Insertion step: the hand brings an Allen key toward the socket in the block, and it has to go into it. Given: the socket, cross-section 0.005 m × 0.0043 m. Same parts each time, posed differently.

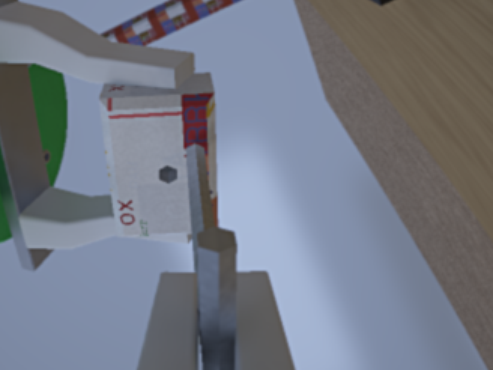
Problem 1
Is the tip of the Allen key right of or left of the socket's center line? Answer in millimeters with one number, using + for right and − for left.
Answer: 6.3
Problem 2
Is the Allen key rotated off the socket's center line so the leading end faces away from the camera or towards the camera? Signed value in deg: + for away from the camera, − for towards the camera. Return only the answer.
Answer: 0
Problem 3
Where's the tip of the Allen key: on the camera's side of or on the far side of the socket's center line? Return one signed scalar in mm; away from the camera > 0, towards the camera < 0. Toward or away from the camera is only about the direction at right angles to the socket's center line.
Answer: -7.5
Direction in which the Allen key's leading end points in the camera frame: [-0.10, -0.37, 0.93]

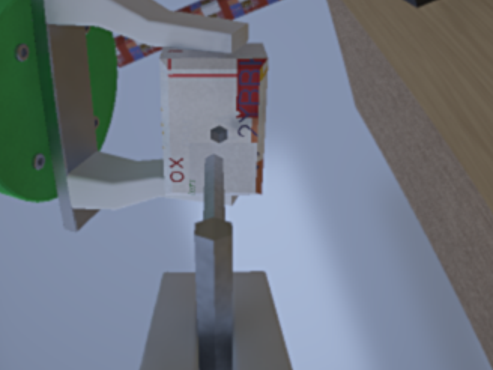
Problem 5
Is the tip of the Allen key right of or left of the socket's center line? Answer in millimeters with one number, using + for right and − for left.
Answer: -1.4
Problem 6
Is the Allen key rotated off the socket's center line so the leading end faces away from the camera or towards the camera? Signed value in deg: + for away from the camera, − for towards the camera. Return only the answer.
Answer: 3
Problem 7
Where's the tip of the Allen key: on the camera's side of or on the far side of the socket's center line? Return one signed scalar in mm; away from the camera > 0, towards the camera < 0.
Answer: 0.0
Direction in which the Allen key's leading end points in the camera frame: [-0.02, -0.32, 0.95]

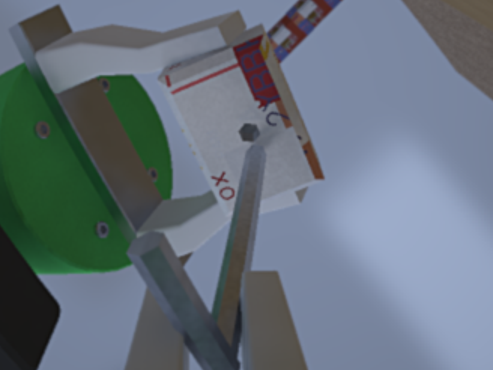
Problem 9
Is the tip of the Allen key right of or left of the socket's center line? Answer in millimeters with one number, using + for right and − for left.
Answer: 1.4
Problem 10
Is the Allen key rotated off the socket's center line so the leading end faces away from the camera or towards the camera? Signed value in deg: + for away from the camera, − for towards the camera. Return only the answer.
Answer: -4
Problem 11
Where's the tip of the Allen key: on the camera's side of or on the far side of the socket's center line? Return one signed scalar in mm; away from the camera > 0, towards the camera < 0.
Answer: 3.3
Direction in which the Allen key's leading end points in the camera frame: [0.13, -0.36, 0.92]

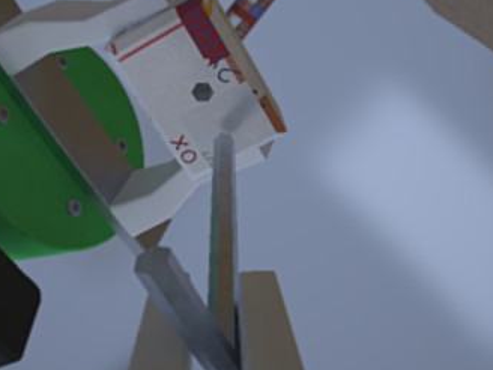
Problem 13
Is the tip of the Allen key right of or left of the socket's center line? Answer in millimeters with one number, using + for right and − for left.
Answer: 4.5
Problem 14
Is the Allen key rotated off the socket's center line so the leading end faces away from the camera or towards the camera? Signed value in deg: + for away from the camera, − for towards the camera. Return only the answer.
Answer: -3
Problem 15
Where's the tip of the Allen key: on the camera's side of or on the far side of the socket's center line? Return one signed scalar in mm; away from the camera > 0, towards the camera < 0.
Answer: 9.6
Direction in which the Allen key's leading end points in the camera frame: [0.00, -0.42, 0.91]

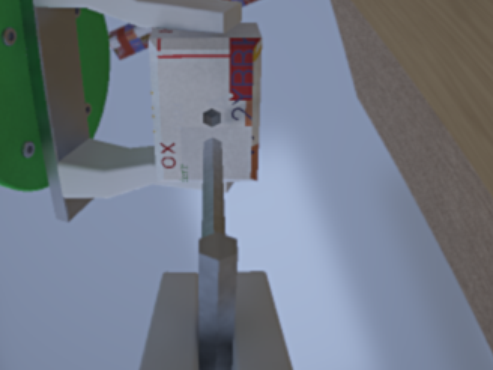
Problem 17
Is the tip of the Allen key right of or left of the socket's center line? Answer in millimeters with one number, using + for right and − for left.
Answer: 0.1
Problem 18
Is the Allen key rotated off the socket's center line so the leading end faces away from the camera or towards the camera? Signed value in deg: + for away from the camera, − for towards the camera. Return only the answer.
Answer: -1
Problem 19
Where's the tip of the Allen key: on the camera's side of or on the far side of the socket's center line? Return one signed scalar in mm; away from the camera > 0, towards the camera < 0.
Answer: 1.6
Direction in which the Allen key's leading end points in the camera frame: [-0.02, -0.40, 0.92]

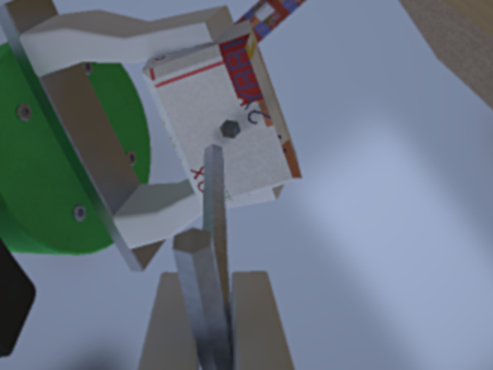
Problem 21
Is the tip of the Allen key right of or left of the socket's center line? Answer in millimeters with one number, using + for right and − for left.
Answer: -3.4
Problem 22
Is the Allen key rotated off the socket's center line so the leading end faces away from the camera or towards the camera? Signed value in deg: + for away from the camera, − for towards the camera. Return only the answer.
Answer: -1
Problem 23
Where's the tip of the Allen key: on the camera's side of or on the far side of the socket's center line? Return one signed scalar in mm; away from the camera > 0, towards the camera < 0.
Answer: 3.4
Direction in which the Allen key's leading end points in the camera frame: [-0.02, -0.37, 0.93]

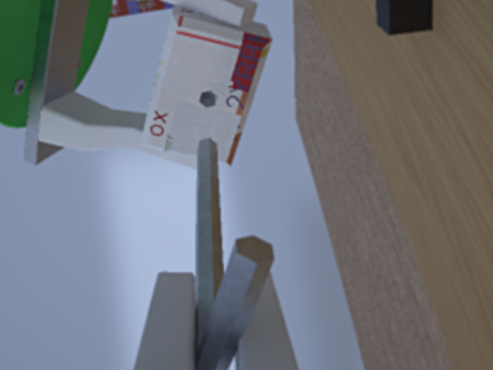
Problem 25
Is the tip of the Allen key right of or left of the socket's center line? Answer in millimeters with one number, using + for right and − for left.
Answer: -0.5
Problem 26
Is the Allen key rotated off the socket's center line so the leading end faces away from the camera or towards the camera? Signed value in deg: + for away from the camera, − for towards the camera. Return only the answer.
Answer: 0
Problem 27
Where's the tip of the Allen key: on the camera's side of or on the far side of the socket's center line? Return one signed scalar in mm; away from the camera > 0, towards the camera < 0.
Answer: 1.5
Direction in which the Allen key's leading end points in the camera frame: [-0.04, -0.40, 0.92]

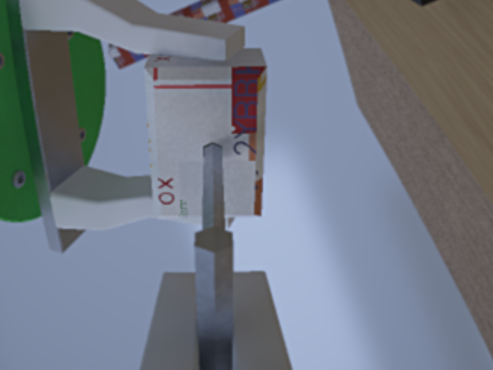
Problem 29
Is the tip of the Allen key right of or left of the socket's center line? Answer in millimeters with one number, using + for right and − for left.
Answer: 0.0
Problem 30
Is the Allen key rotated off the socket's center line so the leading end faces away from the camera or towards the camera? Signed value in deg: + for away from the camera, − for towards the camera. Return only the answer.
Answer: 0
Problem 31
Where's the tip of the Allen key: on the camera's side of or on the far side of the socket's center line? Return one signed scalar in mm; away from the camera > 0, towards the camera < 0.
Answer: 0.0
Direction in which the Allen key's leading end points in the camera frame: [-0.02, -0.37, 0.93]
